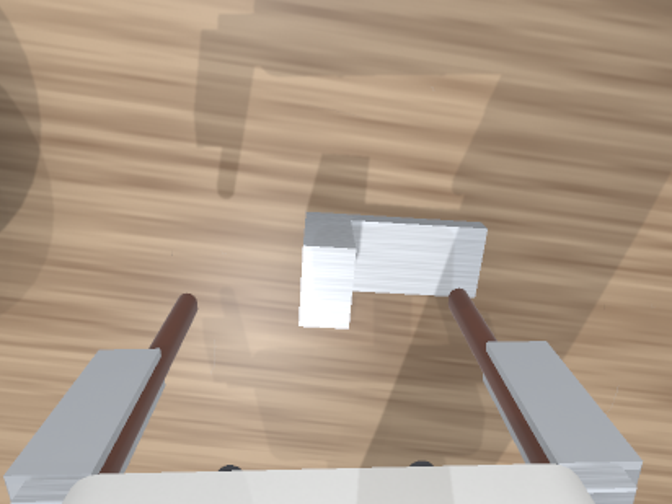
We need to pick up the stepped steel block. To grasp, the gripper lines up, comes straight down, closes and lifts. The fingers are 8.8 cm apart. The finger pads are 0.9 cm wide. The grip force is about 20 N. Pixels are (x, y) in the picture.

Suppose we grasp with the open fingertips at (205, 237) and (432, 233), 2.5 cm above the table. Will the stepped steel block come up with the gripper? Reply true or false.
true
